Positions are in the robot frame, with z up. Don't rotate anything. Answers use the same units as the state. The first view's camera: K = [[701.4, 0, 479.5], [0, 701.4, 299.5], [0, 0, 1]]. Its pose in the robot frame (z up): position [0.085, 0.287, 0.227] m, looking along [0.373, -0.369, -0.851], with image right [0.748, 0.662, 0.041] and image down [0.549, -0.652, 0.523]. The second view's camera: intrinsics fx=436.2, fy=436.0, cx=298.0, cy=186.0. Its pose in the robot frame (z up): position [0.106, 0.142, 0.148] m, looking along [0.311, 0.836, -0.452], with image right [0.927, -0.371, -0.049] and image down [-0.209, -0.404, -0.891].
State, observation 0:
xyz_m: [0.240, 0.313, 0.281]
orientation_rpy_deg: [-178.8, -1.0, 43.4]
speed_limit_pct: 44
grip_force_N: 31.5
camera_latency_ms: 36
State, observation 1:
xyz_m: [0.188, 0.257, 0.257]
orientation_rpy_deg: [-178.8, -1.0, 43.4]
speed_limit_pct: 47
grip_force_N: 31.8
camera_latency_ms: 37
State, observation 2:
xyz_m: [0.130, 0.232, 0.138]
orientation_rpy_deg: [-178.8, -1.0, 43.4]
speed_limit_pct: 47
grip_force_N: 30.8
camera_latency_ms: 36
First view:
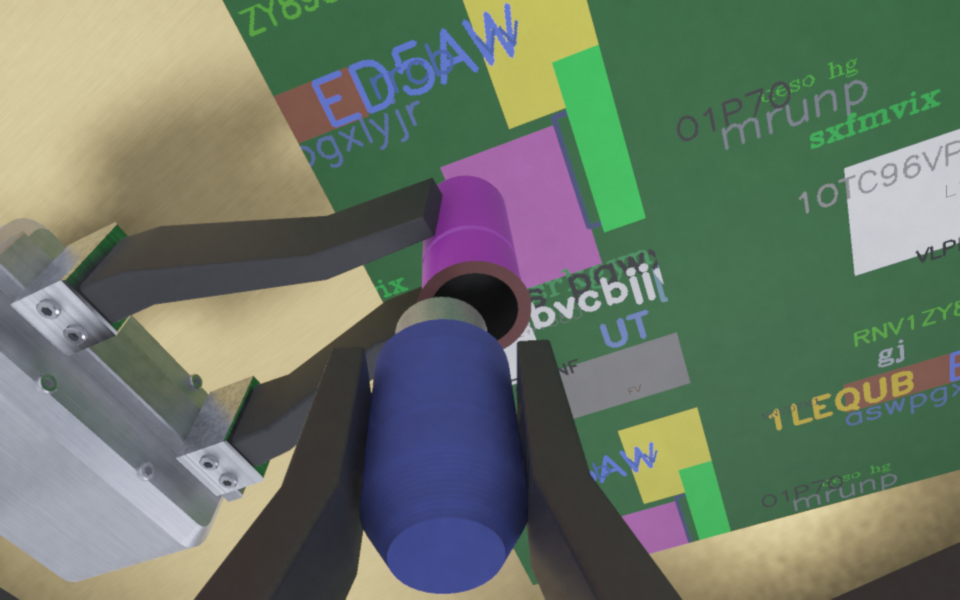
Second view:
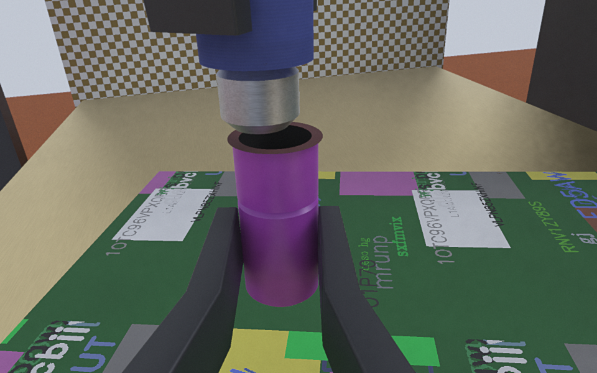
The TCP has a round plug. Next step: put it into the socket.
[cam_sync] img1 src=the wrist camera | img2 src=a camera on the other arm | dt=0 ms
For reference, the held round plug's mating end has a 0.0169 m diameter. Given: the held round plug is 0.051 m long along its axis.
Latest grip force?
30.8 N
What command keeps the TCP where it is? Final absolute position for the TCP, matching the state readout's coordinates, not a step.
[0.130, 0.232, 0.138]
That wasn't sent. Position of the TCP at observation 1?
[0.188, 0.257, 0.257]
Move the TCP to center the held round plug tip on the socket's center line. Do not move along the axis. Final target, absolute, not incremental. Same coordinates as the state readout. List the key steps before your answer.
Now at [0.130, 0.232, 0.138]
Move by [0.005, 0.005, 0.000]
x: 0.130 + 0.005 = 0.135
y: 0.232 + 0.005 = 0.237
z: 0.138 + 0.000 = 0.138
Final answer: [0.135, 0.237, 0.138]
